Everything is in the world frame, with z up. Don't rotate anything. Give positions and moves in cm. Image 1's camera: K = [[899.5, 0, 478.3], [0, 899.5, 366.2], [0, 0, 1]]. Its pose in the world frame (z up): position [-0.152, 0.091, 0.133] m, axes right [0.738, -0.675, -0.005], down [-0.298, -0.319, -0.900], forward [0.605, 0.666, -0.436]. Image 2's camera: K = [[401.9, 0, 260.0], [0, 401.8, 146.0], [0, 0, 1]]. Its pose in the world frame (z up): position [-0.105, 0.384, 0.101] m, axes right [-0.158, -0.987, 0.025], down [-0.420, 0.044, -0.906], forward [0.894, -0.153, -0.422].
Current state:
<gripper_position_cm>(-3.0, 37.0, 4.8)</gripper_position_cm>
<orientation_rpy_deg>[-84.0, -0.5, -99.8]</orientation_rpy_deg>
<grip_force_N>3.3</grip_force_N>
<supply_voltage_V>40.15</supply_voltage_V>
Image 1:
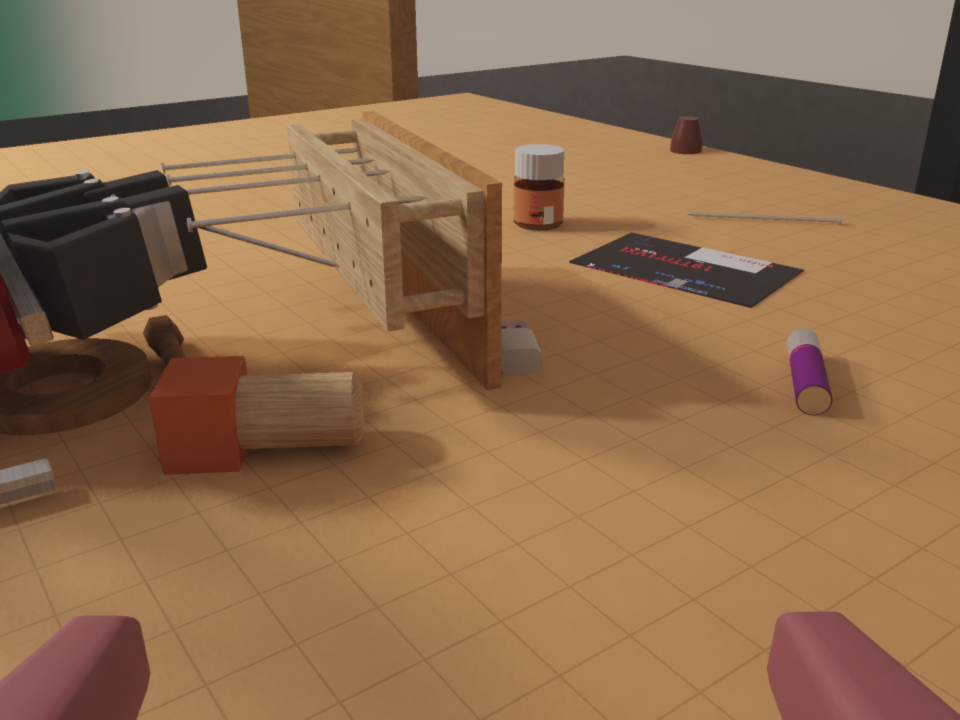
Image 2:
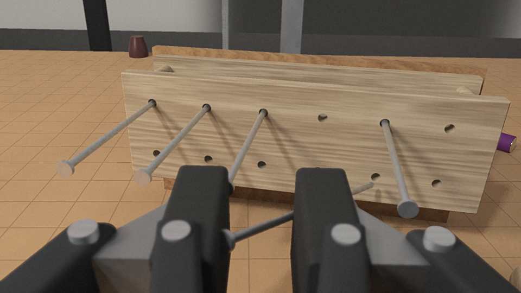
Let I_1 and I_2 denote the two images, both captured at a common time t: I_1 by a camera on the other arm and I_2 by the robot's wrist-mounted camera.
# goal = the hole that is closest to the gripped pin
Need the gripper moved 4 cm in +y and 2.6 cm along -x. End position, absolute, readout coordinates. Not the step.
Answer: (-5.6, 41.0, 4.8)

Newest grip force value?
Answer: 3.3 N
